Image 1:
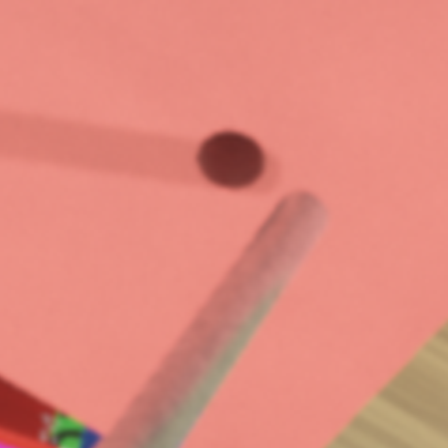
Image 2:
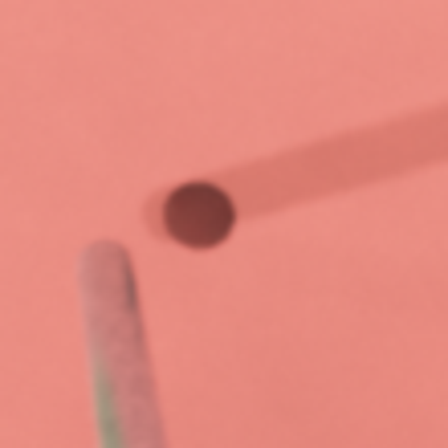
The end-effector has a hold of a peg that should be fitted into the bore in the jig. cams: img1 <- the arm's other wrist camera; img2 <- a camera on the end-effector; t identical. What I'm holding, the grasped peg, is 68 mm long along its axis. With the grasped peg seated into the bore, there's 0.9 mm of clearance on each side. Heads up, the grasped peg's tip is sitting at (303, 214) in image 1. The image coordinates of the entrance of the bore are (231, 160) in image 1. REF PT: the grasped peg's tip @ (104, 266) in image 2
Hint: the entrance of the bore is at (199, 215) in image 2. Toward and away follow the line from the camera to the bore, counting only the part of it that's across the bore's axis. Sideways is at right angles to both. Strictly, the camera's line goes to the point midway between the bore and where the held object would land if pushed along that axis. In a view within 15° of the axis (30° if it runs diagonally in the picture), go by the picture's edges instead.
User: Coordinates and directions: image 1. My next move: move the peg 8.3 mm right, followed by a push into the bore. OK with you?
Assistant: Not yet. That move goes the wrong way. Tilt the peg's back end 14° right and 5° away from the camera, pivoting on its tip. Move the peg 8.3 mm left. Then push it straight in.
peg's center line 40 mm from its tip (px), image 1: (156, 422)
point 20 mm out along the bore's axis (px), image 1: (207, 271)
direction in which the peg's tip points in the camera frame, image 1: [0.28, -0.34, 0.90]
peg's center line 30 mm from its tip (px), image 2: (127, 410)
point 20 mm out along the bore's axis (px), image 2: (164, 295)
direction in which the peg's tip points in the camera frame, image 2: [-0.26, -0.26, 0.93]
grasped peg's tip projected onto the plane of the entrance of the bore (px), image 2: (119, 236)
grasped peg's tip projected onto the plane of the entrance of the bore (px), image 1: (308, 174)
